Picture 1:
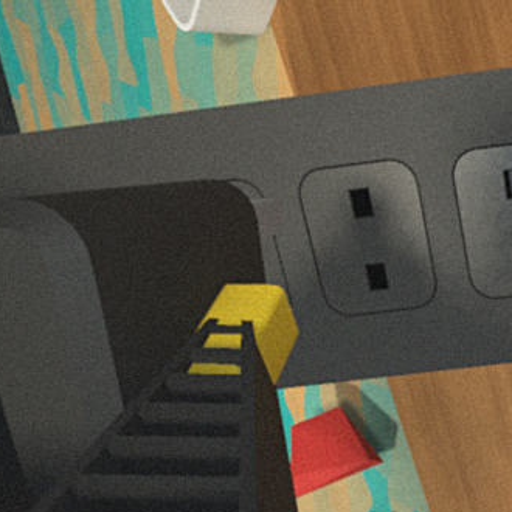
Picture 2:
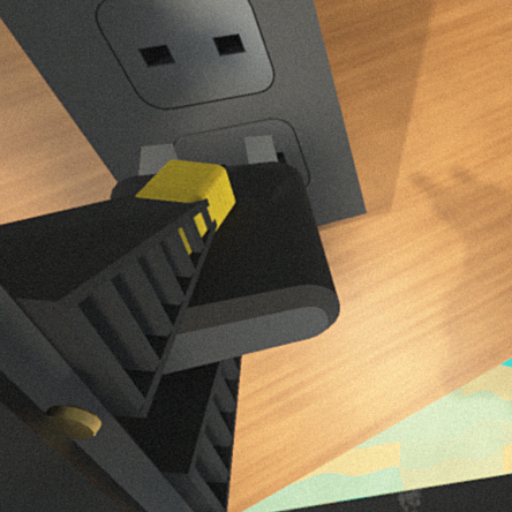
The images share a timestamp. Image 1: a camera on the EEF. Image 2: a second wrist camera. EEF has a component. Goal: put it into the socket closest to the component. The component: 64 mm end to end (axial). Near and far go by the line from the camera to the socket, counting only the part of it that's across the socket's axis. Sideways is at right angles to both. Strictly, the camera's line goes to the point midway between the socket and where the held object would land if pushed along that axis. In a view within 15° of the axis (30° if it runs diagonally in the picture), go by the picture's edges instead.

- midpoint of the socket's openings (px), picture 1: (369, 240)
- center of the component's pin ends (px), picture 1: (278, 270)
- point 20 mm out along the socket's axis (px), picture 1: (348, 251)
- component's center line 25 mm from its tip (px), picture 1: (216, 298)
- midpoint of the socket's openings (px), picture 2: (194, 50)
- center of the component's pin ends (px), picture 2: (211, 146)
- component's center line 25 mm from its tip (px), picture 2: (216, 205)
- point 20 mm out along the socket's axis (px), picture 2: (195, 75)
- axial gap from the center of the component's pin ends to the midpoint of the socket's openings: 63.9 mm
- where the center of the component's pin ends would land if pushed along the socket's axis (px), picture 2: (203, 49)
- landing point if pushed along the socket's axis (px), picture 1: (367, 231)
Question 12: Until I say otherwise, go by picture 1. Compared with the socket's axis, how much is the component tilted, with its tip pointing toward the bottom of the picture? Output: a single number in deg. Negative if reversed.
0
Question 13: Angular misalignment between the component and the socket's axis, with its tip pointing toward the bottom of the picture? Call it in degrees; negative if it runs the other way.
0
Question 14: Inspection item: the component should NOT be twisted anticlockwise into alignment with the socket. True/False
False
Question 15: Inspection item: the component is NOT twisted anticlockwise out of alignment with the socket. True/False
True
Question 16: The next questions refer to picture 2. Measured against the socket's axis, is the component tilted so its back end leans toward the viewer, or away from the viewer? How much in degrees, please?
0°
